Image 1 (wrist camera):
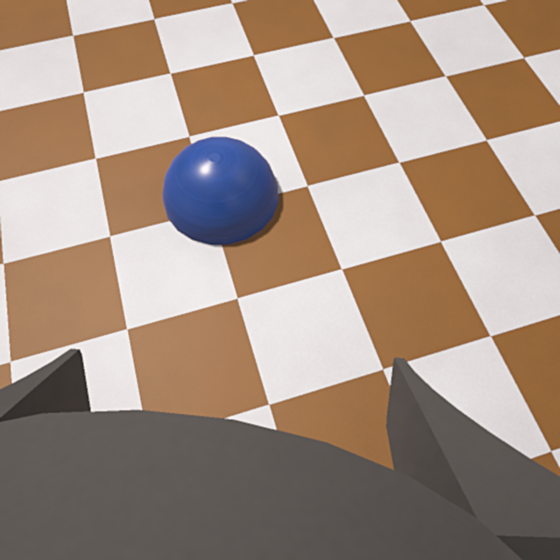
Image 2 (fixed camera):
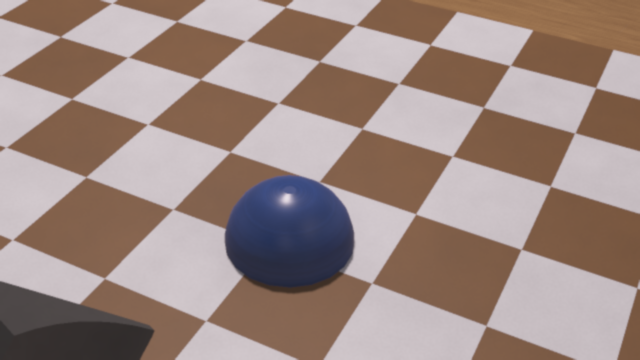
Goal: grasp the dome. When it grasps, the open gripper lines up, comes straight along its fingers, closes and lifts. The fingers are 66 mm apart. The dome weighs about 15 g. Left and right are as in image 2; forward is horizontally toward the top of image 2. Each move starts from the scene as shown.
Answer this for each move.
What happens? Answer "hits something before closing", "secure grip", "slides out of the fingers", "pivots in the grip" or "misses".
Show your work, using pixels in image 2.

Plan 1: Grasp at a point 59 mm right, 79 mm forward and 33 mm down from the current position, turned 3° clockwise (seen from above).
Open fingertips: [244, 137] and [372, 232]
Their height above the table: 25 mm
Way in: clear.
The fingers overlap it by 6 mm from their tips.
They meet a corner or a slope.
That's too steep for friction to hold.
Answer: slides out of the fingers

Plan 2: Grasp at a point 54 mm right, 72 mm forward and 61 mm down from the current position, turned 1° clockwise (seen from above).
Open fingertips: [231, 210] and [355, 309]
Their height above the table: -3 mm
Way in: a finger hits the table at [191, 222].
Answer: hits something before closing
